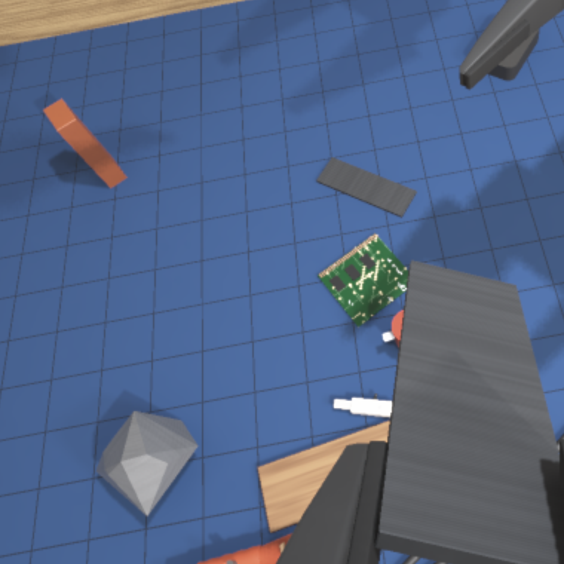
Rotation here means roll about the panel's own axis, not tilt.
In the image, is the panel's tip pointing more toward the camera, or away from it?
away

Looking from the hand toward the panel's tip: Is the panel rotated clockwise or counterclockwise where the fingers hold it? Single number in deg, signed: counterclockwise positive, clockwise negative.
-17
